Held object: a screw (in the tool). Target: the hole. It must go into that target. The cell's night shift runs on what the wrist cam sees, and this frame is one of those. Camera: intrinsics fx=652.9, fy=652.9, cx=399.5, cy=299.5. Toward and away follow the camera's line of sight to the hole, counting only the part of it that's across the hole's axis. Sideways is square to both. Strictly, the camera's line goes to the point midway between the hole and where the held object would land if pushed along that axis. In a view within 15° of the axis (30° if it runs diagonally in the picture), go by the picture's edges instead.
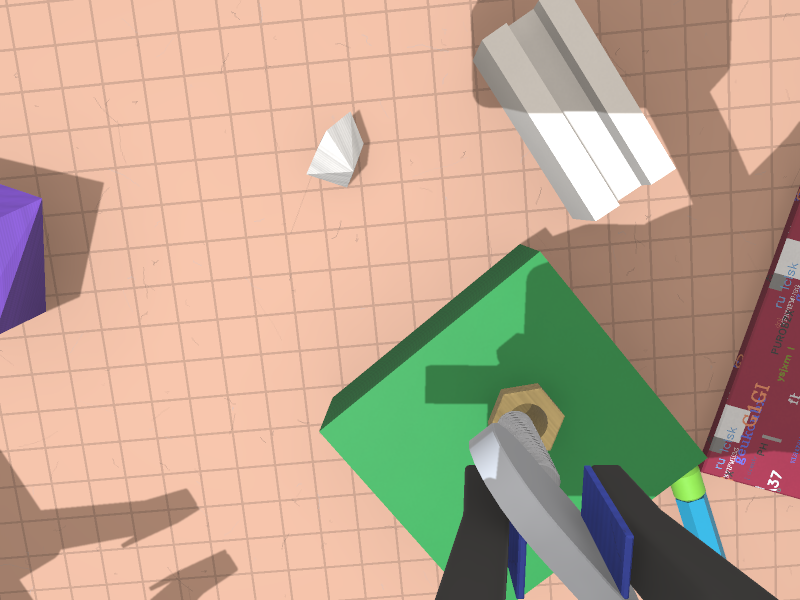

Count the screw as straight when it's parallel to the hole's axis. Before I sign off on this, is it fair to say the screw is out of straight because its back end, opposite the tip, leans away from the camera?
Yes

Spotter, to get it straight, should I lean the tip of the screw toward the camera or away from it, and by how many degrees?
Away from the camera, 4°

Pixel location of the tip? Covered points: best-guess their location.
(514, 427)

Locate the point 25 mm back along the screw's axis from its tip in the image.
(533, 472)

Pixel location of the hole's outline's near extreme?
(518, 405)

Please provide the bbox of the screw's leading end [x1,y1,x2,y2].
[496, 410, 532, 444]

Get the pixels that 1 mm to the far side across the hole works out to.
3.6

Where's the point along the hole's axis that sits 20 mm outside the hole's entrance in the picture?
(542, 451)

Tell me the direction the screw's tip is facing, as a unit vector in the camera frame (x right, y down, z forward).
[0.00, -0.21, 0.98]

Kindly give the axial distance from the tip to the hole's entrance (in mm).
3 mm

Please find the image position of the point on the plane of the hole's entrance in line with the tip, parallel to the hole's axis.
(512, 423)
